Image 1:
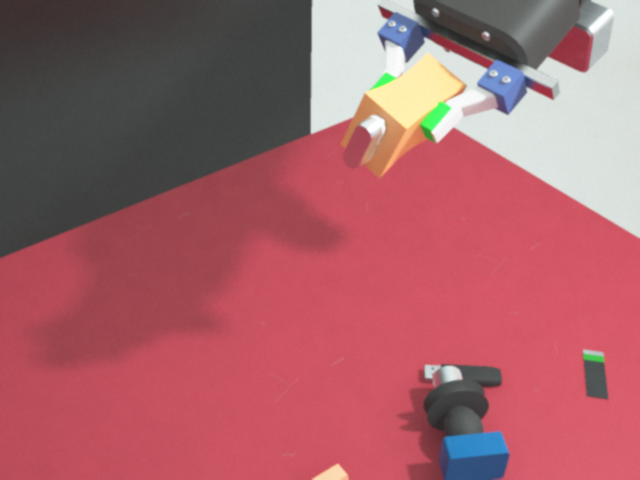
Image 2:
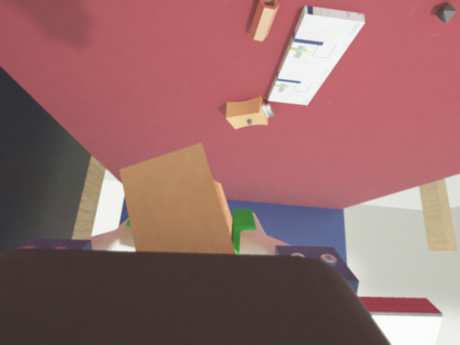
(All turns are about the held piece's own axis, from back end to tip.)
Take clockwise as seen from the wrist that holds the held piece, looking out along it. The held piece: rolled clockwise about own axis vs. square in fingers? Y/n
no
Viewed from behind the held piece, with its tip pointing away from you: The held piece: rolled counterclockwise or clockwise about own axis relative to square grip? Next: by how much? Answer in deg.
19° counterclockwise
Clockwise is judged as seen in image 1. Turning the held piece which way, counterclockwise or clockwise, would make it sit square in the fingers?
counterclockwise
